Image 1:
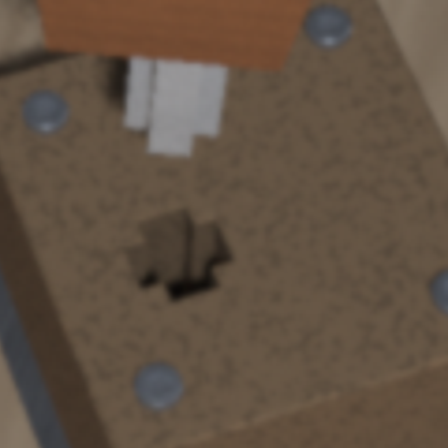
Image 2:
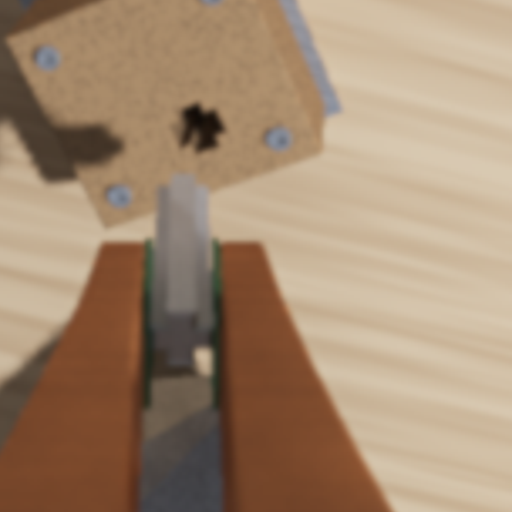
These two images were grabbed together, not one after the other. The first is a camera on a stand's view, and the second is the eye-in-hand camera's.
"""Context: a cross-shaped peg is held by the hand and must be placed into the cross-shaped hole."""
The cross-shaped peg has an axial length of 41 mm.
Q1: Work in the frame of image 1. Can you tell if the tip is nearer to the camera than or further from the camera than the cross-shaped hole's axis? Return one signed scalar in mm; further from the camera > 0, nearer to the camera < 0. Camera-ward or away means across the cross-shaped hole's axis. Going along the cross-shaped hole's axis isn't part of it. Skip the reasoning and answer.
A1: -0.3
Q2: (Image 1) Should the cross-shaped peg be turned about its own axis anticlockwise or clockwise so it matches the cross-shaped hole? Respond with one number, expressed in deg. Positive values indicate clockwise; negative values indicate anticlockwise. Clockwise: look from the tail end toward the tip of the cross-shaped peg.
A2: -25
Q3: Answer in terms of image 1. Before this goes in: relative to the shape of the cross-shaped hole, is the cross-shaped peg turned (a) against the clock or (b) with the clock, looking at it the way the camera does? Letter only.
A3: b
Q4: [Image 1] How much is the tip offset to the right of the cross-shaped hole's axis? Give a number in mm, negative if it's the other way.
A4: -0.8
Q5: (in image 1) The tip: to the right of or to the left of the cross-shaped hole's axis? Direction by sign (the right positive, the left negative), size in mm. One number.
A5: -0.8
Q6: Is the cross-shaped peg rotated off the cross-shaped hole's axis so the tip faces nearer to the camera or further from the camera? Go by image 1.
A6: further
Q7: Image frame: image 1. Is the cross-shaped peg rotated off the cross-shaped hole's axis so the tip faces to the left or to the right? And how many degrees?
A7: 2 degrees left
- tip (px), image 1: (172, 115)
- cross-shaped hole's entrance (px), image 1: (178, 252)
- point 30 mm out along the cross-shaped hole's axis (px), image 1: (184, 61)
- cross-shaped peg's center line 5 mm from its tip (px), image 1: (175, 88)
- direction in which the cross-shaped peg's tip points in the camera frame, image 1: [-0.01, 0.44, 0.90]
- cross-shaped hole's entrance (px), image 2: (196, 129)
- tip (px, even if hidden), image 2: (182, 195)
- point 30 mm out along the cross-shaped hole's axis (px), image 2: (173, 214)
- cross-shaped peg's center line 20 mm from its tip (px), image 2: (182, 257)
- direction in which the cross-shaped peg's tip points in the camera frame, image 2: [-0.01, -0.43, 0.90]
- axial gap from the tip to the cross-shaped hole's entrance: 22.5 mm
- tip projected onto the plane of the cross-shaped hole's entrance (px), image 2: (198, 133)
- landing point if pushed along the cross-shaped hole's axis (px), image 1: (168, 255)
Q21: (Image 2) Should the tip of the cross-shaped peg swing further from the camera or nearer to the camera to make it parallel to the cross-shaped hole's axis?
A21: nearer
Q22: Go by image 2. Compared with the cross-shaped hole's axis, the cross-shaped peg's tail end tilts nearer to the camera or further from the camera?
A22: nearer
